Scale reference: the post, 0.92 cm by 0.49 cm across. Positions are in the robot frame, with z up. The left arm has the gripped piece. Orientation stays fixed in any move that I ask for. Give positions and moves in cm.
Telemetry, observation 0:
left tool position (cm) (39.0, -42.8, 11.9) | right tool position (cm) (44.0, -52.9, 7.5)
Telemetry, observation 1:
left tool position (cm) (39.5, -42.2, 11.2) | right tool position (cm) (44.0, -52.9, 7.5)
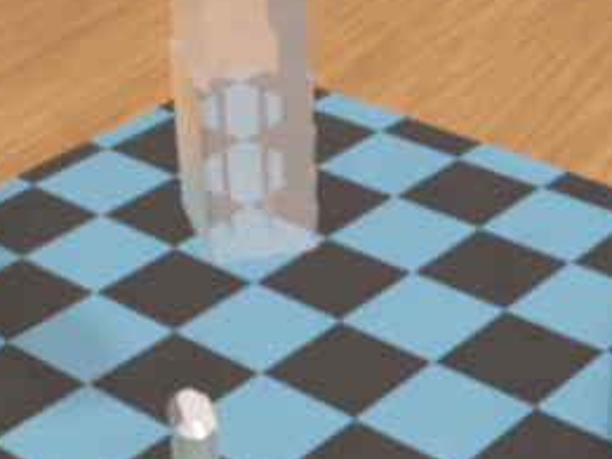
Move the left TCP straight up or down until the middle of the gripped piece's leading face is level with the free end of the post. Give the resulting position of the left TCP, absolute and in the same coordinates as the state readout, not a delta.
(39.5, -42.2, 10.9)
